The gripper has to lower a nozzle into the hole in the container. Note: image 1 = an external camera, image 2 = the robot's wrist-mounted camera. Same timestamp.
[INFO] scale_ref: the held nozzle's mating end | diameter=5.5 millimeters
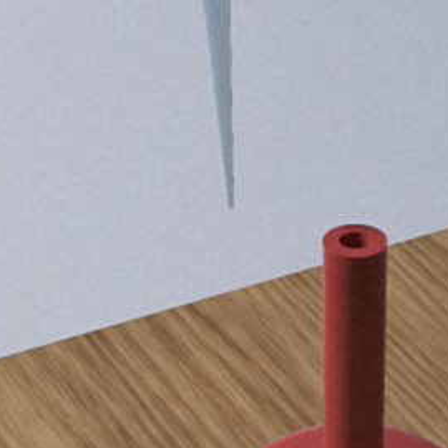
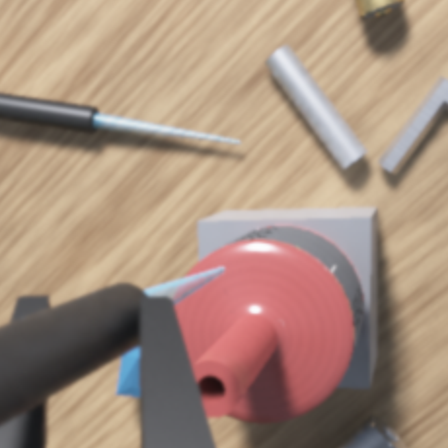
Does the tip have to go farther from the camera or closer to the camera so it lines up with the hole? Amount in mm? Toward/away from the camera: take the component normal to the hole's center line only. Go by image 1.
closer, 10 mm

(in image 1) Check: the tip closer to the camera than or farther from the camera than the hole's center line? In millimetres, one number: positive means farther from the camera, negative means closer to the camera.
10

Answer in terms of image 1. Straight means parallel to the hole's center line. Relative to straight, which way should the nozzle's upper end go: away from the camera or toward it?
Its upper end should go away from the camera.
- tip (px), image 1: (231, 206)
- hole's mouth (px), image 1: (355, 240)
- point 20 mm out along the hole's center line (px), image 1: (355, 141)
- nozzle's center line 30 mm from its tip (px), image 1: (221, 63)
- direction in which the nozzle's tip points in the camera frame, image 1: [0.04, 0.74, 0.67]
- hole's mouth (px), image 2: (210, 389)
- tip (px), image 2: (222, 270)
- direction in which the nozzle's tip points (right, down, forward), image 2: [0.38, -0.18, 0.91]
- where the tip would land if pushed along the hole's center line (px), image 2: (224, 268)
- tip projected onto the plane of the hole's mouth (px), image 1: (231, 215)

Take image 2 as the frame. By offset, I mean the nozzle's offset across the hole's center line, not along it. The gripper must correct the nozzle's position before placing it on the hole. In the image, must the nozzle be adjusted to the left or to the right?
To the left

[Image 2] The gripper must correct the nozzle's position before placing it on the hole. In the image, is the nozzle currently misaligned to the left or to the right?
To the right
